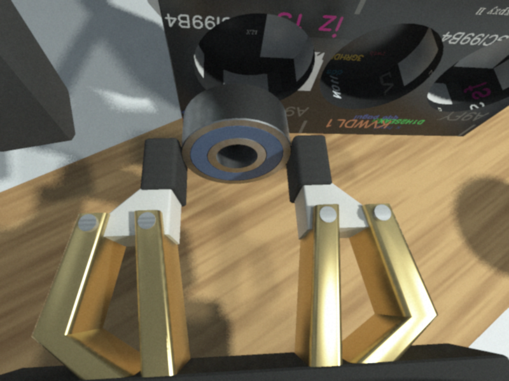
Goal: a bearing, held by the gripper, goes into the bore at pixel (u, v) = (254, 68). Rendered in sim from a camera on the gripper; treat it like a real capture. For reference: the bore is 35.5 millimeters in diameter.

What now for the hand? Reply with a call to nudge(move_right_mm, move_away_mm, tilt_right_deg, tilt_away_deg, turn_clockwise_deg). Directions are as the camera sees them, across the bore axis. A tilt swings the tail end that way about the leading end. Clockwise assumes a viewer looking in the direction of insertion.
nudge(6.8, -17.0, -1, 8, 0)
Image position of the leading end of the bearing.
[235, 124]
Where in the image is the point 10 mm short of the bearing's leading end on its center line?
[236, 147]
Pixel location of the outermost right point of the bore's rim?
[313, 66]
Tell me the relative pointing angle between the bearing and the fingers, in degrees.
8
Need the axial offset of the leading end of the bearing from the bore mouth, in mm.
7.8
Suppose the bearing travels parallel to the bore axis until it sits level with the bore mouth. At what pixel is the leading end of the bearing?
[235, 105]
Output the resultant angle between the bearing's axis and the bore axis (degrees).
8
